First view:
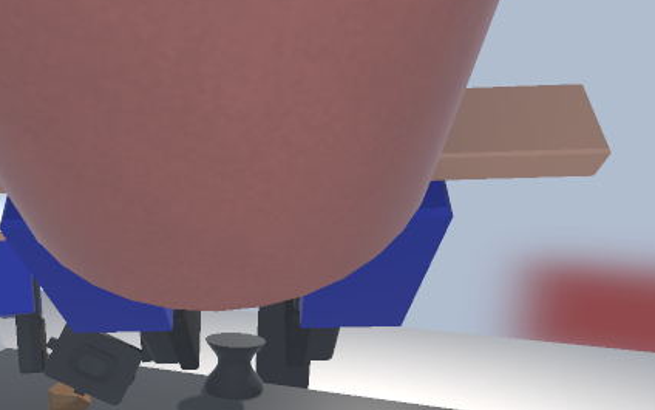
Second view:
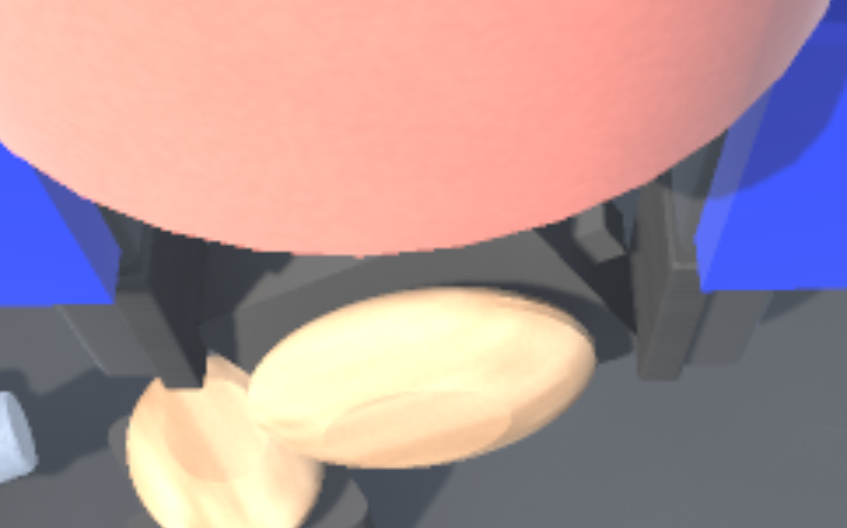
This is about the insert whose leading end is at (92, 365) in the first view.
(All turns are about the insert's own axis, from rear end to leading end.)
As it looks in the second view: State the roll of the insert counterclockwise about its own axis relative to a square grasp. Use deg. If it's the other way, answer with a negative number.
31

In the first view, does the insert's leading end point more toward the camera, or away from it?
Toward
